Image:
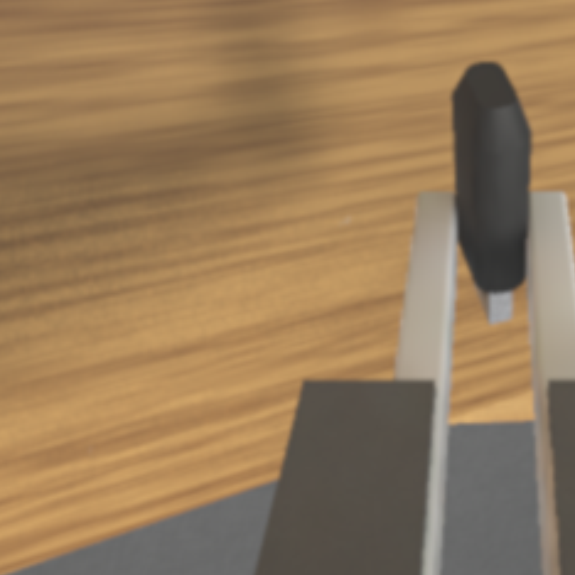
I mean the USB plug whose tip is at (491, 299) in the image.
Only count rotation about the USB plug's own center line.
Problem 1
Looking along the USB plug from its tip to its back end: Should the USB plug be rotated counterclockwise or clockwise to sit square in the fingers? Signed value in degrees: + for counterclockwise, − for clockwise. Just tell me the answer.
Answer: 18
